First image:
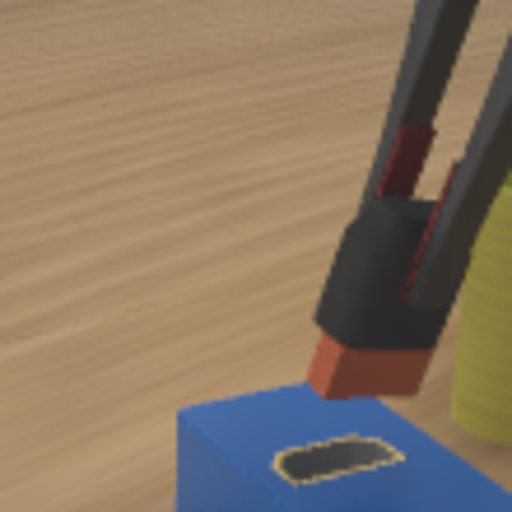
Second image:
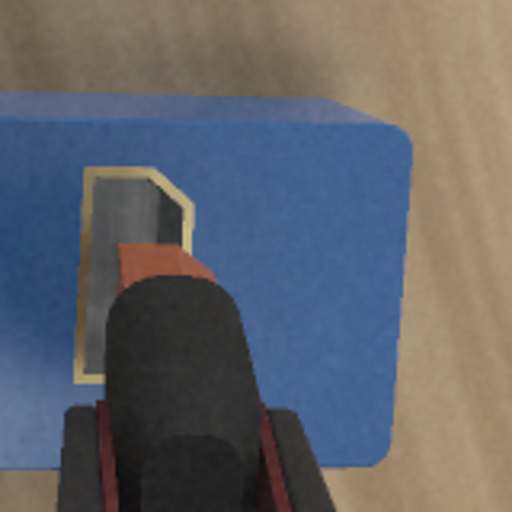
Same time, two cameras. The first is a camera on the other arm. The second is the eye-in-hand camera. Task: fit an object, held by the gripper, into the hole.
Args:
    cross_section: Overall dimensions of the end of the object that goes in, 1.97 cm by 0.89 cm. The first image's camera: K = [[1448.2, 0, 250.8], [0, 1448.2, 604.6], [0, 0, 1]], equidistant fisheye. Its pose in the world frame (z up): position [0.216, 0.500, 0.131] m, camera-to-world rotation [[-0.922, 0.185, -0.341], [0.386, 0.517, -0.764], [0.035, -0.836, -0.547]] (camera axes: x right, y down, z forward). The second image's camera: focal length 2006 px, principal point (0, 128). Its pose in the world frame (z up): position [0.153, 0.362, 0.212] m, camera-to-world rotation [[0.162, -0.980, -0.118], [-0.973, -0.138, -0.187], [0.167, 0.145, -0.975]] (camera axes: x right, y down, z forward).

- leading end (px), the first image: (355, 384)
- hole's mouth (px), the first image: (333, 457)
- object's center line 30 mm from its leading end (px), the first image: (418, 221)
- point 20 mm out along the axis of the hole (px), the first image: (341, 347)
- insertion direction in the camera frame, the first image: [-0.03, 0.84, 0.55]
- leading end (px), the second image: (163, 339)
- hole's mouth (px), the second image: (134, 276)
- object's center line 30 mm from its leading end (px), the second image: (188, 504)
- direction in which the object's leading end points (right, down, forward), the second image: [0.01, -0.34, 0.94]
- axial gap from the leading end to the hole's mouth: 12.8 mm
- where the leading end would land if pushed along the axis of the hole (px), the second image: (131, 307)
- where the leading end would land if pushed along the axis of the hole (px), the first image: (350, 454)
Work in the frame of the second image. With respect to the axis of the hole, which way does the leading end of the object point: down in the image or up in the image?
up
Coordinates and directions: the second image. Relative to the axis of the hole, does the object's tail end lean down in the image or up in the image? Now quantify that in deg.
down, 11 deg
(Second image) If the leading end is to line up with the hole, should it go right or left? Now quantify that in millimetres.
right, 0.3 mm
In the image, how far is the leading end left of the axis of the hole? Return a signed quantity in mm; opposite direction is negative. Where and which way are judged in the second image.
0.3
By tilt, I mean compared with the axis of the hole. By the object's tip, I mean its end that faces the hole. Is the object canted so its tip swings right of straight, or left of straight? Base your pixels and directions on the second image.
Right
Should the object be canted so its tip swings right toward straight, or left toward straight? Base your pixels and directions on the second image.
Left
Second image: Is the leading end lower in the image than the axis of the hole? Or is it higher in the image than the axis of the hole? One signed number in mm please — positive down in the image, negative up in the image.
3.2
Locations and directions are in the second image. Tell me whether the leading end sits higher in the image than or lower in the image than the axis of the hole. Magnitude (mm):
lower, 3.2 mm
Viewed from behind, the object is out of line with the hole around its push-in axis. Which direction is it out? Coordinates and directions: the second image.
Counterclockwise
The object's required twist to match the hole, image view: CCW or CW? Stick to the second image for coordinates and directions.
CW
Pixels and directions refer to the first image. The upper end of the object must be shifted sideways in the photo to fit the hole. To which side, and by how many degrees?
Left, 15°
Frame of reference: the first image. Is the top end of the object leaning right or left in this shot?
Right.
